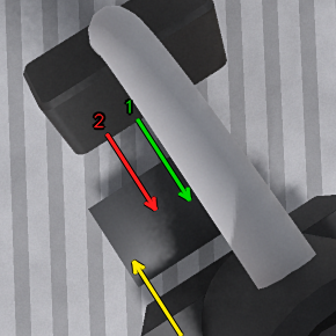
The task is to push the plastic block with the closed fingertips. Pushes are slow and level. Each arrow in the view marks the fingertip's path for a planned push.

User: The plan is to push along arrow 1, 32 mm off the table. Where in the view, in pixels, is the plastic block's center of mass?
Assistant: (159, 217)

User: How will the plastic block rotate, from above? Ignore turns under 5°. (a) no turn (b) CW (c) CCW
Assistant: b
